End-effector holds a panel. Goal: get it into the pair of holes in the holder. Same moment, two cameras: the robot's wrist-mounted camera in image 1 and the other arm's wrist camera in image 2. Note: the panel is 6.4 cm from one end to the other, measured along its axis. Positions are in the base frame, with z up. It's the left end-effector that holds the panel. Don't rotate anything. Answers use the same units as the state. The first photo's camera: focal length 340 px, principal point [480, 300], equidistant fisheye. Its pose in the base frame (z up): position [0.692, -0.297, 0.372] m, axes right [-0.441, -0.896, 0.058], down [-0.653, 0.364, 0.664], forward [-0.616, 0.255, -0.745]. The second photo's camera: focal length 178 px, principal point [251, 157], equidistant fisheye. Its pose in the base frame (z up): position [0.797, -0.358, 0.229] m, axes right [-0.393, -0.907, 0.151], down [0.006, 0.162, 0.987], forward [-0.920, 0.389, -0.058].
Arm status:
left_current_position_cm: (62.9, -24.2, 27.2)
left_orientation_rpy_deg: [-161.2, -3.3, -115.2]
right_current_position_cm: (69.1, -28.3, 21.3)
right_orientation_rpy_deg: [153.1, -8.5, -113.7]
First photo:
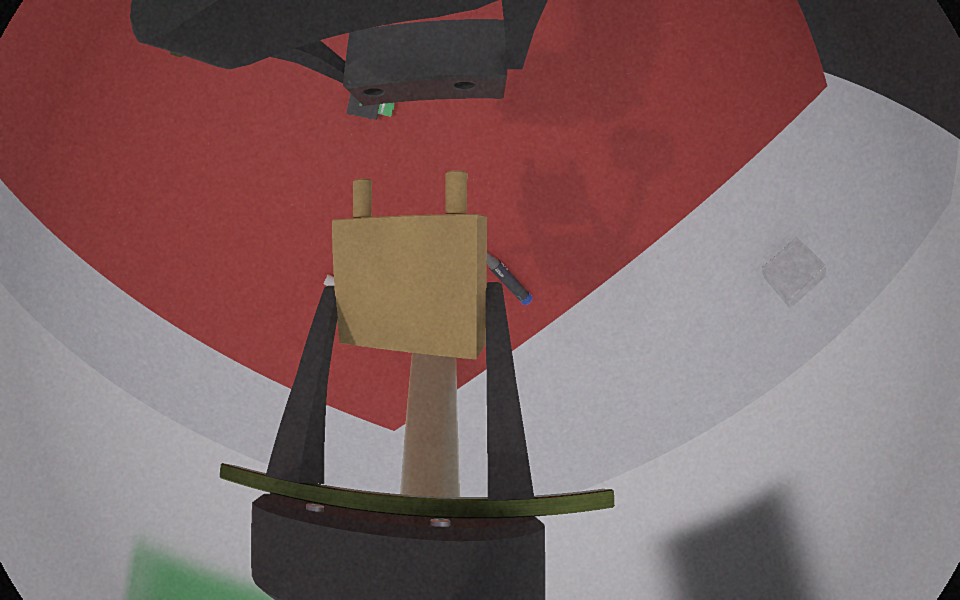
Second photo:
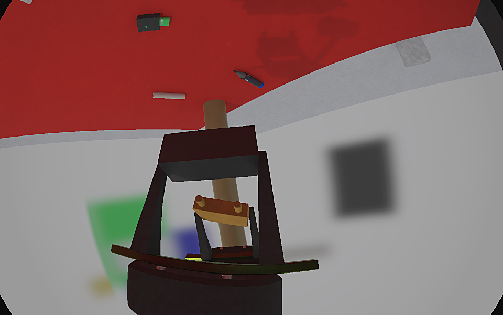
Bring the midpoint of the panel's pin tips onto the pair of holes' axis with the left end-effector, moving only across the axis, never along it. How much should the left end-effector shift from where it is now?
(-0.6, 0.1, -1.0)

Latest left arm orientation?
[-161.2, -3.3, -115.2]
